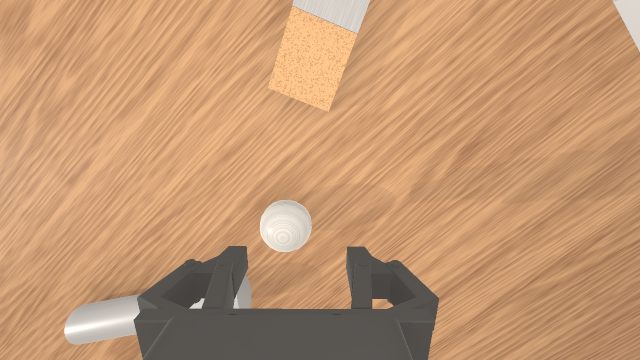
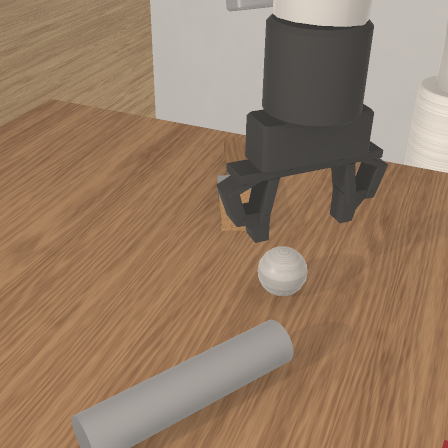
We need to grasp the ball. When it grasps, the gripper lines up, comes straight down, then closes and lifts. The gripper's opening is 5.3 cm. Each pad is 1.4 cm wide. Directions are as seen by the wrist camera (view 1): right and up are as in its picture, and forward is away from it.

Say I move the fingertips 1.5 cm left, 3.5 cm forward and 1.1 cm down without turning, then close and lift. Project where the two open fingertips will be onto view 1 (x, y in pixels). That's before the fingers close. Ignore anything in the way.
(239, 257) and (318, 257)

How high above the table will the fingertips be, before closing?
2.1 cm

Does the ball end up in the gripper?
No.
